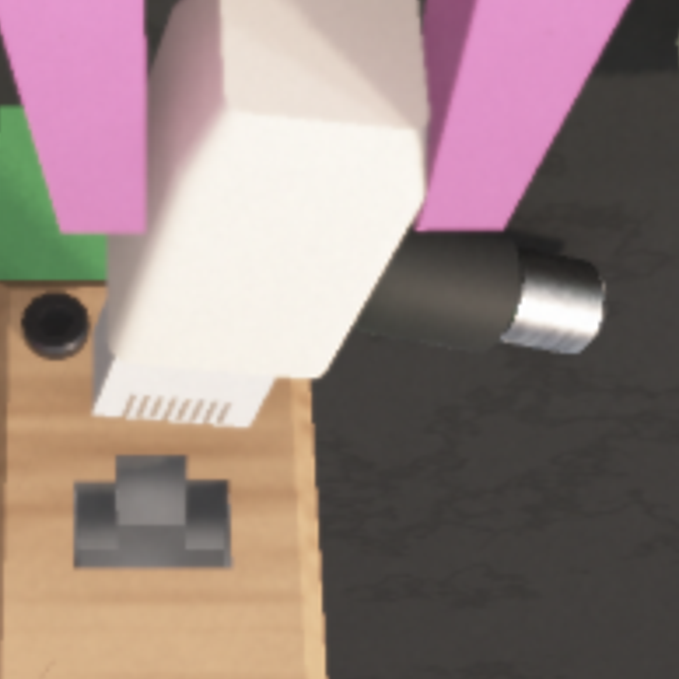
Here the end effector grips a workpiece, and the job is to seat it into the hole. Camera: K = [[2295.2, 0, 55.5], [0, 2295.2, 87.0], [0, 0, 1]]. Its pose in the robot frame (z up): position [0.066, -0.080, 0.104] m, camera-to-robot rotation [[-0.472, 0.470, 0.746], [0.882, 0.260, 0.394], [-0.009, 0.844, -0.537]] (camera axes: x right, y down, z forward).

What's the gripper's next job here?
Swing the workpiece's back end 11° left and 2° closer to the camera, pivoting on its tip. Move the workpiece 1.2 mm left and 5.0 mm closer to the camera. Then push it straight in.
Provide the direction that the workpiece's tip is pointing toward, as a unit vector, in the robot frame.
[0.95, 0.32, 0.03]
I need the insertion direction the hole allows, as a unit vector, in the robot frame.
[0.86, 0.50, 0.00]
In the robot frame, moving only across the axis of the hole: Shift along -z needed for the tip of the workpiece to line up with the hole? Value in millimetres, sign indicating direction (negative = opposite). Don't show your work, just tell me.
-5.0
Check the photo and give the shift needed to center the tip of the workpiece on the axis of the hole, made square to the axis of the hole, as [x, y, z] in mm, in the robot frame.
[0.7, -1.2, 5.0]
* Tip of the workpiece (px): (169, 381)
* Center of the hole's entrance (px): (151, 524)
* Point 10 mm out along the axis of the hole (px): (151, 473)
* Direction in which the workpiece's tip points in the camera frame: [-0.16, 0.56, 0.81]
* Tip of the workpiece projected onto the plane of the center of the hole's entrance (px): (168, 464)
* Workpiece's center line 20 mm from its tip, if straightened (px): (171, 252)
